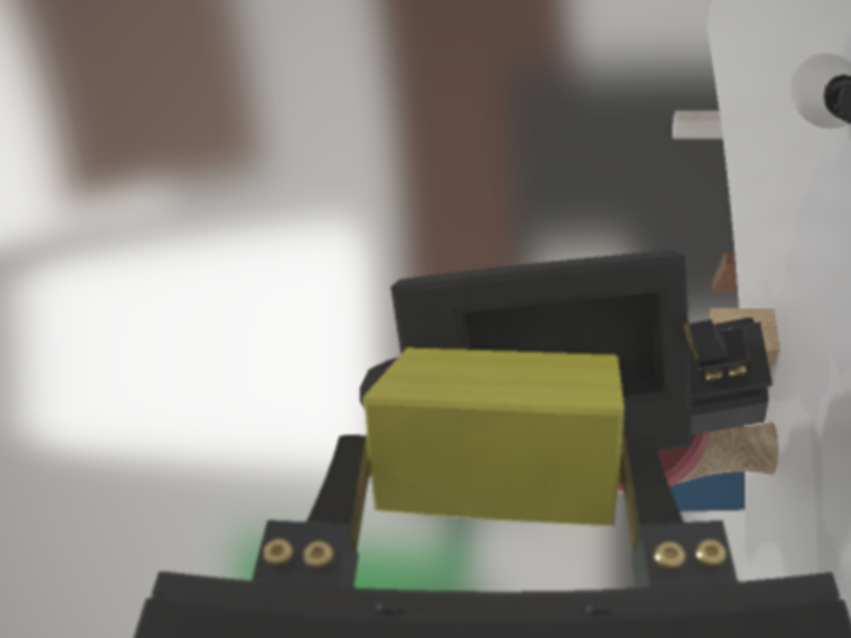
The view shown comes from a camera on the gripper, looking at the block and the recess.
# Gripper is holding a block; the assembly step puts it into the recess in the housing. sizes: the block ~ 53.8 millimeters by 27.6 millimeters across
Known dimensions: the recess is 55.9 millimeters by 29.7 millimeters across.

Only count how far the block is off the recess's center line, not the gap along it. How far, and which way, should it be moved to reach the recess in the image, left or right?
16.8 mm right
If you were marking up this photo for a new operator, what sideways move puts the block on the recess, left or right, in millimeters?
Right, 16.8 mm
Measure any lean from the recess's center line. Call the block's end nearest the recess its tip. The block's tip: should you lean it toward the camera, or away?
away
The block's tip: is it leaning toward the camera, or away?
toward
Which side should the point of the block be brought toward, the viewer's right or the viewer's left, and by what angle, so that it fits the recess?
The viewer's left, 7°
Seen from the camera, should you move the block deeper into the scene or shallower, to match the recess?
Shallower
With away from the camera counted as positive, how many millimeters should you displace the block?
-5.8 mm
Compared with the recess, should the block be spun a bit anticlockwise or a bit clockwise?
anticlockwise
